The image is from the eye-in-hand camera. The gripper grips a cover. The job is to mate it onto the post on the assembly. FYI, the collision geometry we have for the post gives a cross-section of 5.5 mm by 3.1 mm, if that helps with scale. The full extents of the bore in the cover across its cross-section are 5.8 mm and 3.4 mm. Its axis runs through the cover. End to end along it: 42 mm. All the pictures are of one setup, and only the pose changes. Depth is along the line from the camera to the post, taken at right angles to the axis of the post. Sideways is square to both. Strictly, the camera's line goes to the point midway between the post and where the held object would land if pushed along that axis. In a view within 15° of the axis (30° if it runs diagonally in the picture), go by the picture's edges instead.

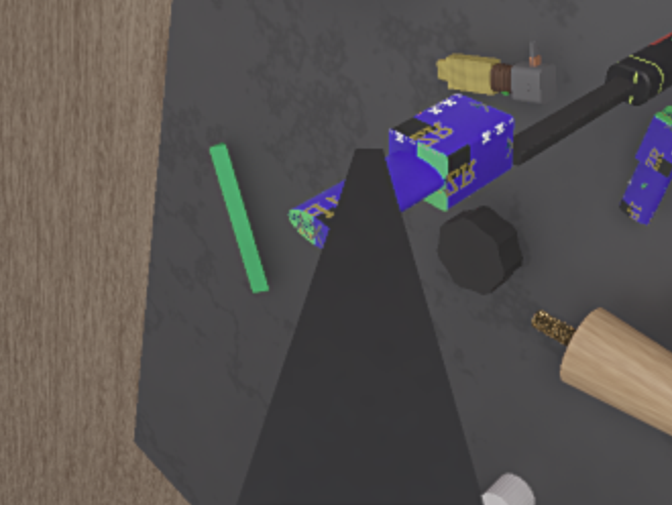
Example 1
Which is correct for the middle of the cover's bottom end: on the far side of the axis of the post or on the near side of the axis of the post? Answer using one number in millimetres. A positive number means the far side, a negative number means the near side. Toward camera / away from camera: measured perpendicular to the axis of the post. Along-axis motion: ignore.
-7.1

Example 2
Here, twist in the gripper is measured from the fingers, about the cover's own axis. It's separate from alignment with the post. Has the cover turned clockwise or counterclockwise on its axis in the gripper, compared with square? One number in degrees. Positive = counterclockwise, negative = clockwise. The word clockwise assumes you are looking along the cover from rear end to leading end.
3

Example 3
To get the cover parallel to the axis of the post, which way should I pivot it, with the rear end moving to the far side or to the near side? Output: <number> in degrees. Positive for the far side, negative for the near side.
-6

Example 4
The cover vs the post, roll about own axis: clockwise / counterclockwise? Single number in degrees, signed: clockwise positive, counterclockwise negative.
-3
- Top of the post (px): (509, 155)
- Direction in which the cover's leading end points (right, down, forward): [0.71, -0.39, 0.59]
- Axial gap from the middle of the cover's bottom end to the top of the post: 10.8 mm

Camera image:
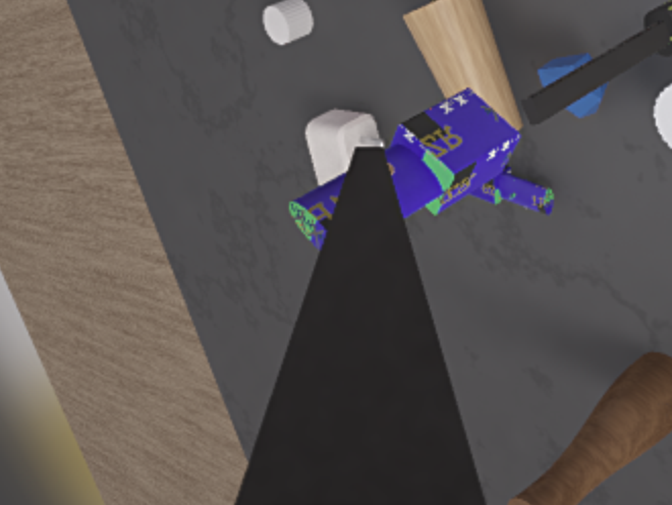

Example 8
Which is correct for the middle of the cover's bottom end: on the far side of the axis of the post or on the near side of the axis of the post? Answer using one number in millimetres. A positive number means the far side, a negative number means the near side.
-1.0

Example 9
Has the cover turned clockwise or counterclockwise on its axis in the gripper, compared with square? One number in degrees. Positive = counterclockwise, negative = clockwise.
-20

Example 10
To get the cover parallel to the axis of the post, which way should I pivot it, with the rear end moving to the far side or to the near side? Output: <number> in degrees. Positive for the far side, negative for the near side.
0

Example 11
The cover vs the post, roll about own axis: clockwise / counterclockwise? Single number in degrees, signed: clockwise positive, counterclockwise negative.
-35
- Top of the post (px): (531, 111)
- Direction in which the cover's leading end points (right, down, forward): [0.72, -0.39, 0.58]
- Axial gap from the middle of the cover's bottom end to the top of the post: 13.7 mm

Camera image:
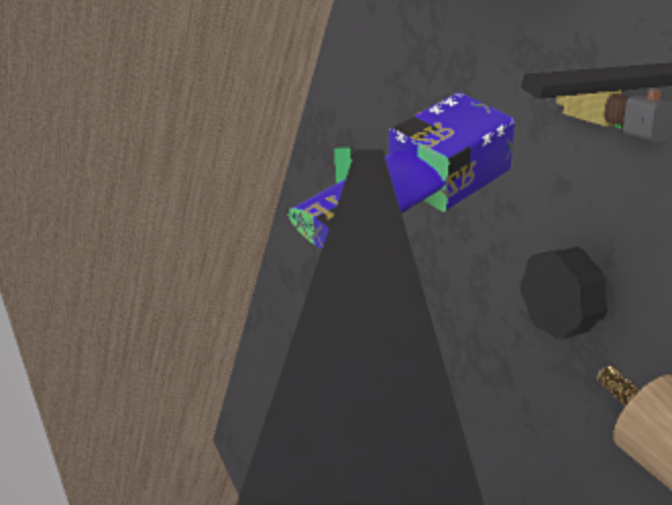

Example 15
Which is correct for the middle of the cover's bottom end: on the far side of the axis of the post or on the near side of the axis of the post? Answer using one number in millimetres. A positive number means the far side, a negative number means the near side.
3.5

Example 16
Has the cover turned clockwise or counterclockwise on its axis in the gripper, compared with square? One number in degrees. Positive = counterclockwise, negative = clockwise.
0

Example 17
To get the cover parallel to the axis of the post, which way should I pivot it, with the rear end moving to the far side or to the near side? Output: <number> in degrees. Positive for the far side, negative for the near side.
6

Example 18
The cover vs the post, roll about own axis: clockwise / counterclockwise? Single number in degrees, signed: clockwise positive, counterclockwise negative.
0
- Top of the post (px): (531, 86)
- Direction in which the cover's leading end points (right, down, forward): [0.71, -0.39, 0.59]
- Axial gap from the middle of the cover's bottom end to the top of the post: 9.7 mm
